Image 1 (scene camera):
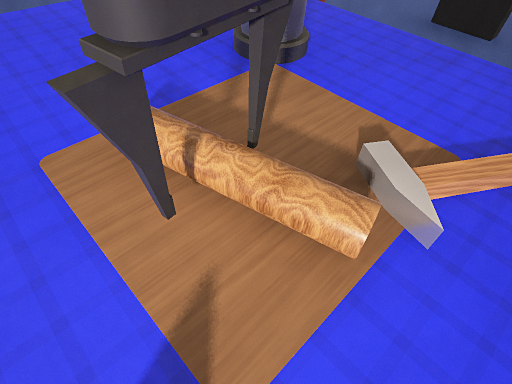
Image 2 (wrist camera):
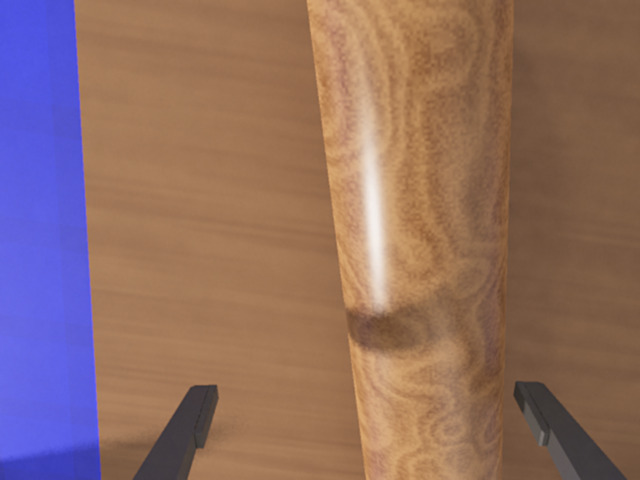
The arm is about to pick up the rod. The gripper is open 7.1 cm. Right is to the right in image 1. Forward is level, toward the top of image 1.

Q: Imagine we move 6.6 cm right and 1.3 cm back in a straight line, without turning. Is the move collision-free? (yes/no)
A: yes
